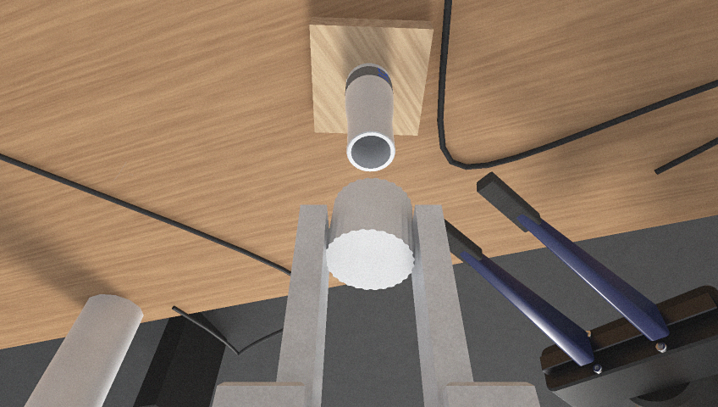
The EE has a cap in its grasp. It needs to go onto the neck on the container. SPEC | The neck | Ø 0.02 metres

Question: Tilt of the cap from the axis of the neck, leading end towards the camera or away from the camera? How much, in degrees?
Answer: 2 degrees away

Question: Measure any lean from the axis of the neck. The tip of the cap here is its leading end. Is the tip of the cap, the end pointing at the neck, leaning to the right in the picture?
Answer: Yes

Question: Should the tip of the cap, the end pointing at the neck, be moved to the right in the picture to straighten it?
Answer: No

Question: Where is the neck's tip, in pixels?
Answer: (370, 152)

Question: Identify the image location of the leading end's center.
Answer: (372, 209)

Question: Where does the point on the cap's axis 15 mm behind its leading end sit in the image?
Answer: (370, 240)

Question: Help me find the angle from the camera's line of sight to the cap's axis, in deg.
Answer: 41

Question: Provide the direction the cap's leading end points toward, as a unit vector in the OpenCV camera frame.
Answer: [0.07, -0.63, 0.77]

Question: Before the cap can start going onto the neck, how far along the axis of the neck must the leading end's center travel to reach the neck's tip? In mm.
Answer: 34.1 mm

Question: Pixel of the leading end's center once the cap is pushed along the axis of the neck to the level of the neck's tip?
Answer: (370, 152)
